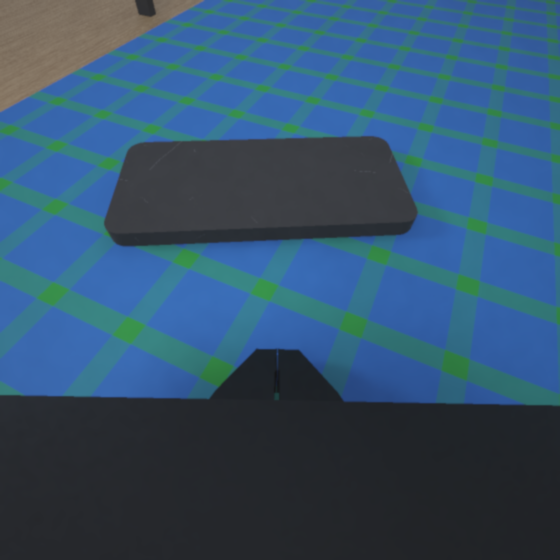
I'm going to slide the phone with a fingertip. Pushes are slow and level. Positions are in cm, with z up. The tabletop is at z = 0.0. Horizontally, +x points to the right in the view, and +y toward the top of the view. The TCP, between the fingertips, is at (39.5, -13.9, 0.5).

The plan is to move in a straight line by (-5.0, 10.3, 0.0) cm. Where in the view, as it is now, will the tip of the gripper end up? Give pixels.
(188, 179)

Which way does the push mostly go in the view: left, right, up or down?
up

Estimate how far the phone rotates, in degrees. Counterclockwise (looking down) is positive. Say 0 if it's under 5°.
-29
